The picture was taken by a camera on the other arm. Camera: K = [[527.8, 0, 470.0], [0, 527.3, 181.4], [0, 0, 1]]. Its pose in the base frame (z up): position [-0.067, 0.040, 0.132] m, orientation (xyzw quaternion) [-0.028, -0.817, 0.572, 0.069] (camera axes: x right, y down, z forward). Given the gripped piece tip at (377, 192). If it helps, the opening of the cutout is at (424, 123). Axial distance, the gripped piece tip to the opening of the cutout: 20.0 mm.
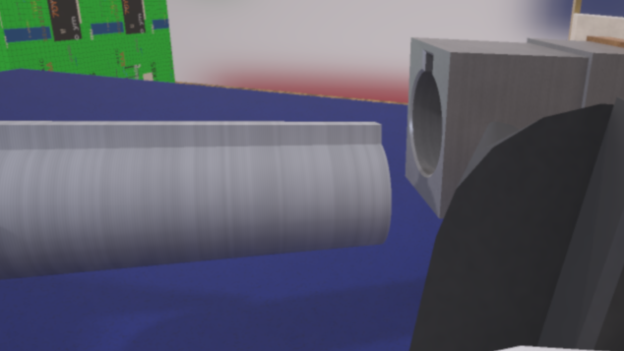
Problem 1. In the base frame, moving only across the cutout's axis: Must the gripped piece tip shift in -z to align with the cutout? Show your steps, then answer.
Move down in the image ≈ -25.8 mm, along [-0.08, 0.30, -0.95]
Move away from the camera ≈ 0.7 mm, along [0.24, -0.92, -0.31]
z: -25.8 × -0.95 + 0.7 × -0.31 = 24.3 mm
Answer: no
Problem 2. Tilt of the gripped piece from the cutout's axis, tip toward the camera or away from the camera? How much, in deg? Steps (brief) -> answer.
If it were straight, the gripped piece would be seen about 78° from end-on
It's seen about 76° from end-on
Its tail end leans 78 - 76 = 2° toward the camera, so its tip points away from the camera
Answer: away, 2°
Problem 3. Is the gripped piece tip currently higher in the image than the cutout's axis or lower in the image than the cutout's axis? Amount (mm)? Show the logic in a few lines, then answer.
Tip at (377, 192), cutout at (424, 123)
Gap along the axis ≈ 20.0 mm
Pushed straight in, it lands at (427, 188)
Its miss has a component of 65.7 px down in the image
Scale that way ≈ 2.55 px/mm
Offset = 65.7 / 2.55 = 25.8 mm
Answer: lower, 25.8 mm
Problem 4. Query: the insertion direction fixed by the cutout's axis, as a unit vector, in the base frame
[-0.97, -0.25, 0.00]
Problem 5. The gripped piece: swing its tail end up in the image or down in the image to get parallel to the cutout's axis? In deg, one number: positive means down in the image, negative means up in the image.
1
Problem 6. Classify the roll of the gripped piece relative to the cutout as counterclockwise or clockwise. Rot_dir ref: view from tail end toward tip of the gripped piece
counterclockwise
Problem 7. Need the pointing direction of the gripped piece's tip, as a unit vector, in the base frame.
[-0.96, -0.28, -0.02]
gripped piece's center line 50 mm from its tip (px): (232, 199)
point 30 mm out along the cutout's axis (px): (346, 124)
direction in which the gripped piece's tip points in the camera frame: [0.91, -0.04, 0.40]
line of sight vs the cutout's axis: 73°
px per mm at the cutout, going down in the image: 2.6
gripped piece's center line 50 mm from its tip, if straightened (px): (232, 201)
